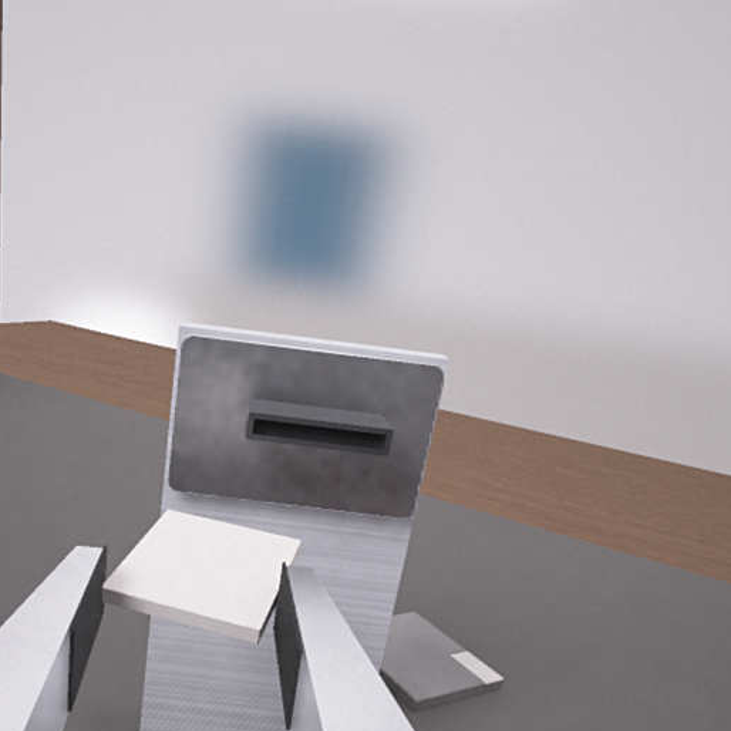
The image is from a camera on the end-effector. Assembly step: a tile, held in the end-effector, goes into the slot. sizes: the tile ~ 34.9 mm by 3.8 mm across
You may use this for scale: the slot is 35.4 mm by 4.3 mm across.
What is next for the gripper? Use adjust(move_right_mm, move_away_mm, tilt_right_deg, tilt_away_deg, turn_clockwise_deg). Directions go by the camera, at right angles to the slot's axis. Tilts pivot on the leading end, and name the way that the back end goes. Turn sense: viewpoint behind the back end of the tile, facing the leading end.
adjust(25.2, -16.9, 17, -3, 1)
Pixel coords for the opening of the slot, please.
(319, 434)
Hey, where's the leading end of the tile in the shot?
(232, 530)
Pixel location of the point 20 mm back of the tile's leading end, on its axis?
(205, 571)
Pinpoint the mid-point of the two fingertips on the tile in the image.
(191, 587)
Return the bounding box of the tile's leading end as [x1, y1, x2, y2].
[167, 509, 301, 553]
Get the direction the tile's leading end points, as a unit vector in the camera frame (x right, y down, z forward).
[0.31, -0.40, 0.86]
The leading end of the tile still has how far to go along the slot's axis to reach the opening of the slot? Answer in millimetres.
18 mm
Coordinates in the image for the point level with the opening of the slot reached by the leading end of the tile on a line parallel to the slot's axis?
(233, 504)
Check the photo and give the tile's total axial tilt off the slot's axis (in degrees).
17.3
